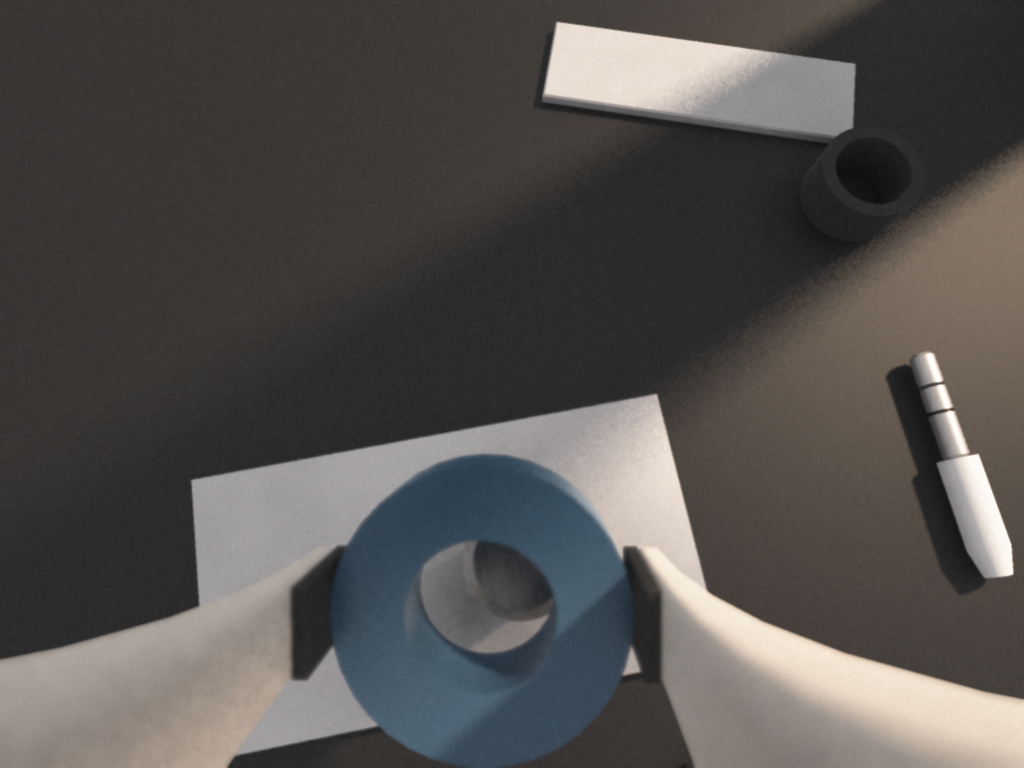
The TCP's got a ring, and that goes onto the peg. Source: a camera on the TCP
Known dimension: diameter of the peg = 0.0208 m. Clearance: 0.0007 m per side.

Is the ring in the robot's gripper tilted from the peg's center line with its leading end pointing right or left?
Right
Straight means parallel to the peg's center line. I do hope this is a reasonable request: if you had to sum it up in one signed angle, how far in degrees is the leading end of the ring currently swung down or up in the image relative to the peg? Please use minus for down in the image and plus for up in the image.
+16°
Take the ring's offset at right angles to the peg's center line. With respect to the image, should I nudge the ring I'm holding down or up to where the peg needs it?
up
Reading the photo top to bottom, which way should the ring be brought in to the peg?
Toward the top
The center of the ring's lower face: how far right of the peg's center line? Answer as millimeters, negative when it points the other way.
-5.6
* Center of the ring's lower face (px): (487, 586)
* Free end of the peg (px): (520, 560)
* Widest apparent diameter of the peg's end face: 98 px
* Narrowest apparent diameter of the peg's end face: 94 px
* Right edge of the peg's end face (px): (567, 560)
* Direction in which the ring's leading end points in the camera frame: [0.04, -0.02, 1.00]
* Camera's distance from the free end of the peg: 12.4 cm
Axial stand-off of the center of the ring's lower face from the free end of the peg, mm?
Unclear from nearly end-on: roughly 3 to 17 mm. A look from the side would help.
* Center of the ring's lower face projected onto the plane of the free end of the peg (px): (488, 585)
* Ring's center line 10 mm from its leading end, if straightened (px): (485, 587)
